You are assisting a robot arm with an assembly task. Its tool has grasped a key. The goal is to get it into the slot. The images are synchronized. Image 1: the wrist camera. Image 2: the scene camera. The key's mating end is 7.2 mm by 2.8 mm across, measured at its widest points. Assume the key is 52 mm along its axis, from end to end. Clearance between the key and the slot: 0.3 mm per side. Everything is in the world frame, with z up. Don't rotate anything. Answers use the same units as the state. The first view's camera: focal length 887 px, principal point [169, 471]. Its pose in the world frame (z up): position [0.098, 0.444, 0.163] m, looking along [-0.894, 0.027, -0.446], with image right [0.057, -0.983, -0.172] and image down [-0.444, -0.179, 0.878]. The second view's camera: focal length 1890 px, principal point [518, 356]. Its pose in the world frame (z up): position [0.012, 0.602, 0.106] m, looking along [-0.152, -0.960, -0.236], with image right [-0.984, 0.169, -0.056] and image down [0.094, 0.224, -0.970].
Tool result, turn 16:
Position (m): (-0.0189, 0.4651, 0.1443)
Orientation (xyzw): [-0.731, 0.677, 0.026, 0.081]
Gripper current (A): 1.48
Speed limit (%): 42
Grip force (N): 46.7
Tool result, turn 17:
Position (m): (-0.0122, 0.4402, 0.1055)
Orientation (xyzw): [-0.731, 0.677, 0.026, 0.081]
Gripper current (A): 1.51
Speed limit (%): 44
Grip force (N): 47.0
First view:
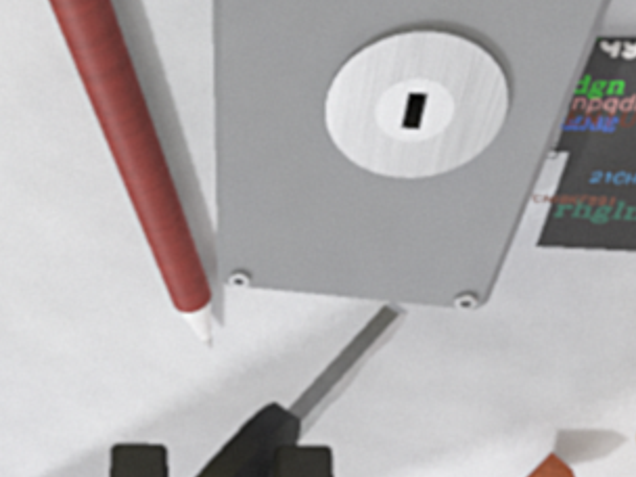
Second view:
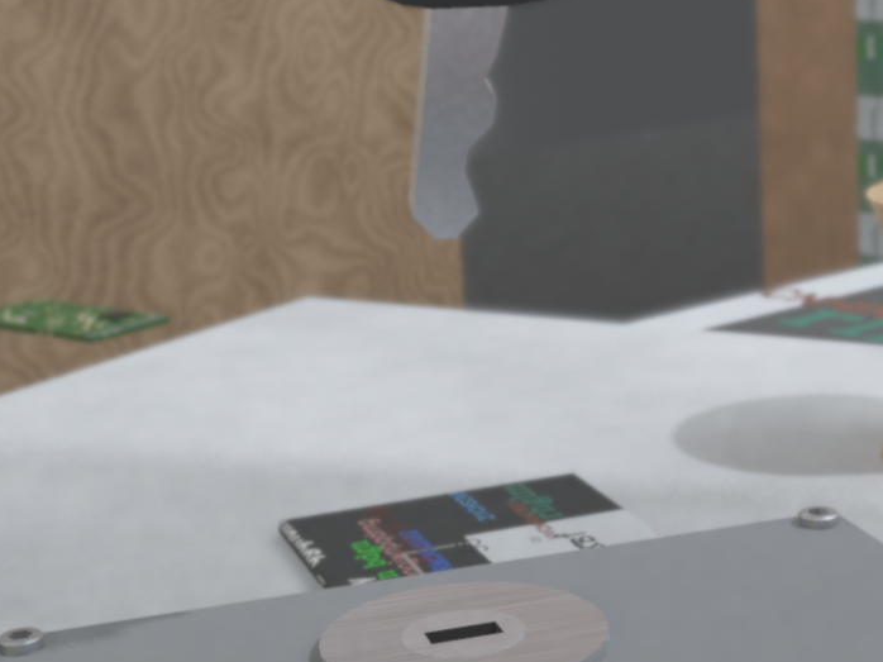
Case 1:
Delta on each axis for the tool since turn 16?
(0.0067, -0.0249, -0.0388)
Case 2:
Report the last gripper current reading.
1.51 A
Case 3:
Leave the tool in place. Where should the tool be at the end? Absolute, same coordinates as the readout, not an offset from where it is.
(-0.0122, 0.4402, 0.1055)
